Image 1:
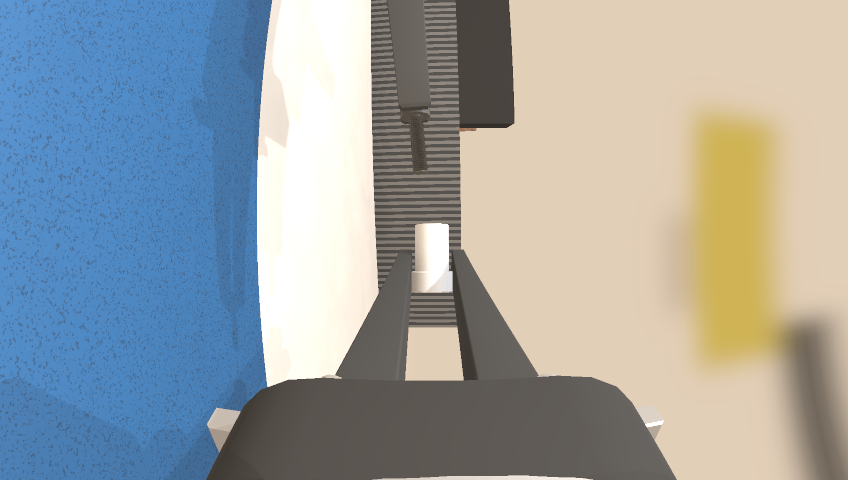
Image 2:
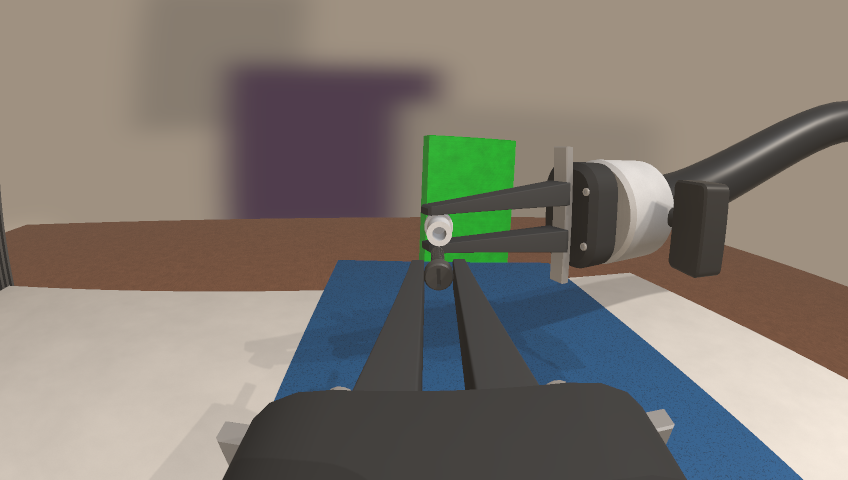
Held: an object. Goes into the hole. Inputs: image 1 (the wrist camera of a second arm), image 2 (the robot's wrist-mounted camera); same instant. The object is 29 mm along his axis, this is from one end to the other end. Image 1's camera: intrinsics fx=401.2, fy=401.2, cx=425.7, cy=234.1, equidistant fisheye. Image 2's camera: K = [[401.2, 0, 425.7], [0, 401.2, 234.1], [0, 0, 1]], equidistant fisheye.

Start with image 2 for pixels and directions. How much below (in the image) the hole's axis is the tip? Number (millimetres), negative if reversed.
4

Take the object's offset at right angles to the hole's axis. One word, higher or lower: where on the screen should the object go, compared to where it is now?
higher
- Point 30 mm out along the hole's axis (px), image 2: x=440, y=248
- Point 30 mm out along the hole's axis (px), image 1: x=431, y=148
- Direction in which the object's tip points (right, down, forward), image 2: [0.01, -0.29, 0.96]
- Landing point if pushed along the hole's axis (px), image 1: x=420, y=225
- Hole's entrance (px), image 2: x=439, y=233
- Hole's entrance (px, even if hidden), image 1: x=431, y=225
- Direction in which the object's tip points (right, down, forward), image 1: [0.09, 0.99, -0.07]
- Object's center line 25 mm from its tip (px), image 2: x=438, y=274

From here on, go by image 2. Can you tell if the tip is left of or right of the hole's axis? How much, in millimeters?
Left, 1 mm

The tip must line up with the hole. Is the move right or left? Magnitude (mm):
Right, 1 mm
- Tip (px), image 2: x=437, y=252

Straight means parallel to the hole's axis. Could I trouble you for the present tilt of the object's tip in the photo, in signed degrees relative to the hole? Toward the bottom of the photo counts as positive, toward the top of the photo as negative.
-5.3°

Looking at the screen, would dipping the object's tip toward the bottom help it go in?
Yes
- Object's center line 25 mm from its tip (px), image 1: x=415, y=113
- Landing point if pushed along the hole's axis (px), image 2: x=436, y=242
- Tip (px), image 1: x=420, y=173
